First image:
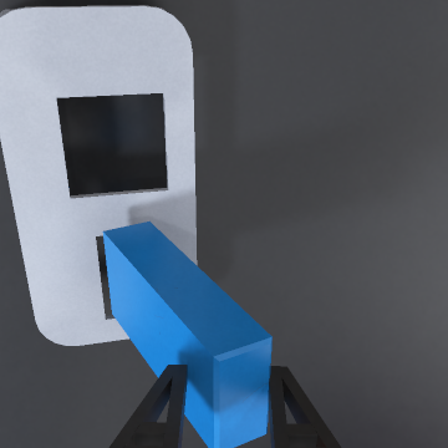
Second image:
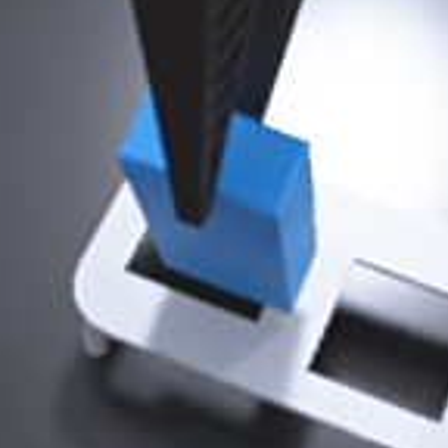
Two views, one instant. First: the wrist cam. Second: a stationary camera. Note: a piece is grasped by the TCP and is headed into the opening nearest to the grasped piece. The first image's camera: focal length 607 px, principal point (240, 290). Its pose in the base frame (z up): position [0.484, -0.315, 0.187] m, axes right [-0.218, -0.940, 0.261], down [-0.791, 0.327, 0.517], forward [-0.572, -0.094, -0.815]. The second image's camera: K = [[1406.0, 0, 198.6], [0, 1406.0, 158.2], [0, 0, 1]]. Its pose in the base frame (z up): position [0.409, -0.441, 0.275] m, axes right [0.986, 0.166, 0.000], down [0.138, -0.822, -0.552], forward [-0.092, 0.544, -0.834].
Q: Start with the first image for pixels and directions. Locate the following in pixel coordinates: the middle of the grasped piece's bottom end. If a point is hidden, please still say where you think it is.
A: (129, 267)
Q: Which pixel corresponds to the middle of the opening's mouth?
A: (127, 276)
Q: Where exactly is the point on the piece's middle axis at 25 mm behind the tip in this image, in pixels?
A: (164, 307)
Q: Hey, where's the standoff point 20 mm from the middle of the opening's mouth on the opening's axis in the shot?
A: (135, 311)
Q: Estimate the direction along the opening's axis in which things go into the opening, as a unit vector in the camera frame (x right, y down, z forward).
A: [-0.26, -0.52, 0.82]
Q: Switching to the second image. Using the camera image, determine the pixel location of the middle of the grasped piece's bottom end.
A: (241, 259)
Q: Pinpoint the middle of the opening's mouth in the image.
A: (205, 264)
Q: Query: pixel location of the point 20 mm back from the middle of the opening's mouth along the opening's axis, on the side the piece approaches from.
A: (205, 214)
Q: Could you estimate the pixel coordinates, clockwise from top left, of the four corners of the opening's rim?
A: (156, 208), (287, 258), (257, 323), (122, 270)
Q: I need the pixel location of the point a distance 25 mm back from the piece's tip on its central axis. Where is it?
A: (232, 223)
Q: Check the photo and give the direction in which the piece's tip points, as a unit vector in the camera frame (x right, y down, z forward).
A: [0.09, 0.33, 0.94]
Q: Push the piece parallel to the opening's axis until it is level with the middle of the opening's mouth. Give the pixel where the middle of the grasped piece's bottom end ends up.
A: (240, 278)
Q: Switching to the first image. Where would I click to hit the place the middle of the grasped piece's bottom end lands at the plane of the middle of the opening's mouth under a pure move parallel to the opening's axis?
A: (126, 254)
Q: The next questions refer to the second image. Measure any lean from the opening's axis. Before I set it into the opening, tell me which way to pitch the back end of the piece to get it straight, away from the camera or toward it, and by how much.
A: Away from the camera by 14°
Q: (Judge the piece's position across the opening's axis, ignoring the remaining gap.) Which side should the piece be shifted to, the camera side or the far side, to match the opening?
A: The far side, 3 mm.
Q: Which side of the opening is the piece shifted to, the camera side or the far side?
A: The camera side, 3 mm.
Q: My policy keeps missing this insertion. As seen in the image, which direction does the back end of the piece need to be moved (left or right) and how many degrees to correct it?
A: Right, 5 degrees
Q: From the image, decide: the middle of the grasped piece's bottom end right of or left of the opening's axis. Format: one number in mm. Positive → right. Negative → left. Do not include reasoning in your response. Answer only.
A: 7
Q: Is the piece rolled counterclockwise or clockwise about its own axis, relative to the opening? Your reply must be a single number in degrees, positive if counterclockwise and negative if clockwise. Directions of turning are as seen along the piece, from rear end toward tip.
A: 0
